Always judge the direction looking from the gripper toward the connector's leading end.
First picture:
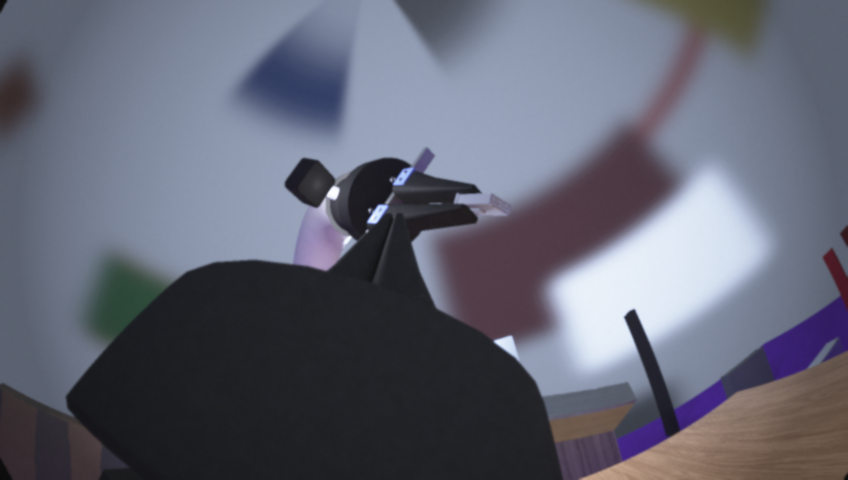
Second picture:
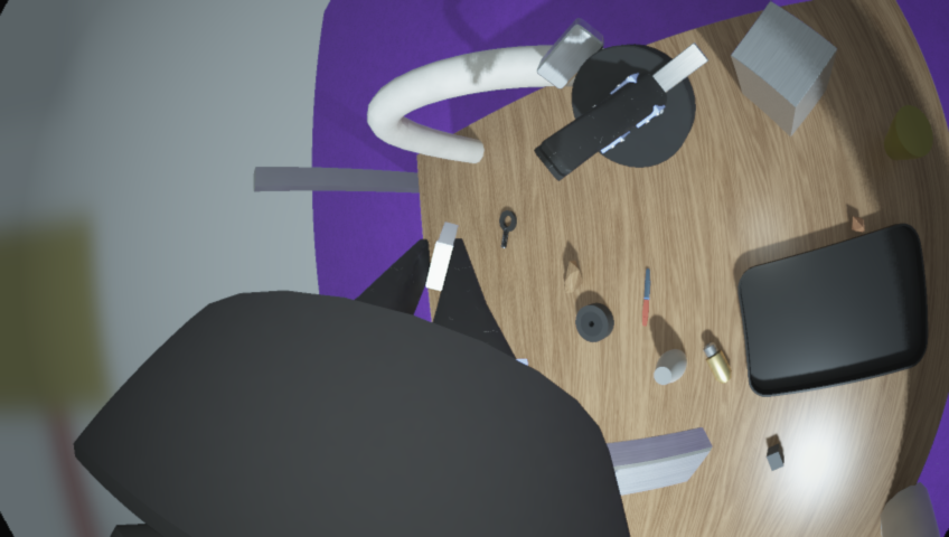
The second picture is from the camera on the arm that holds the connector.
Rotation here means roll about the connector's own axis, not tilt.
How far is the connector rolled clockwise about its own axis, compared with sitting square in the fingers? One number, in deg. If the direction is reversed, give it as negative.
16.9
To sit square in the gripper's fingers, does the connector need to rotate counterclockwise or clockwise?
Counterclockwise
